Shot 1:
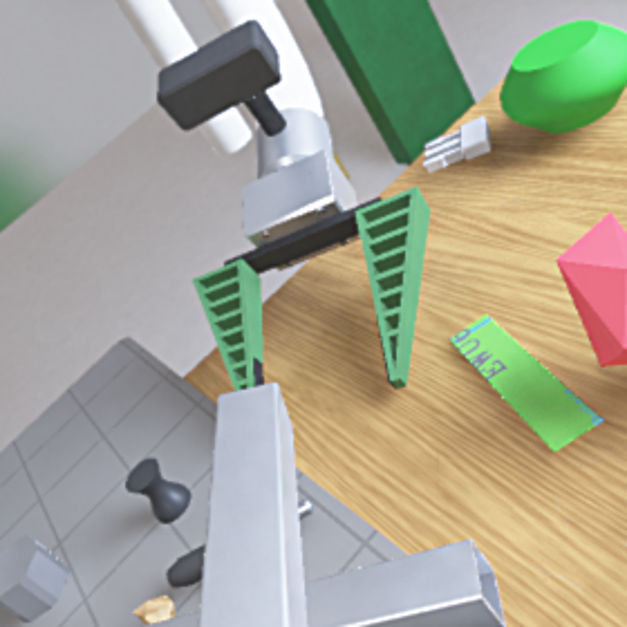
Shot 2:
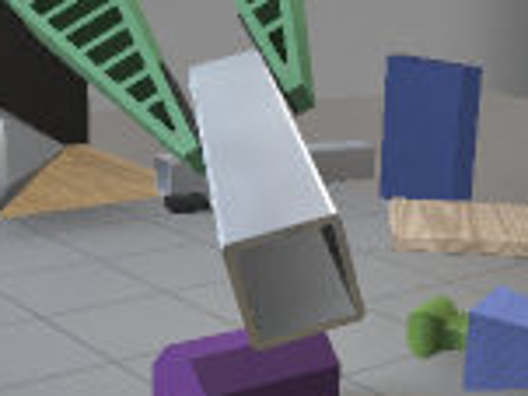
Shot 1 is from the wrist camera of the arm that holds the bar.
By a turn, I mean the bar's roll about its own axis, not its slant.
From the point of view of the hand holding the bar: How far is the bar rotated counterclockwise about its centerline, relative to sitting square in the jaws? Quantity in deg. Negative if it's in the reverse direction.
+16
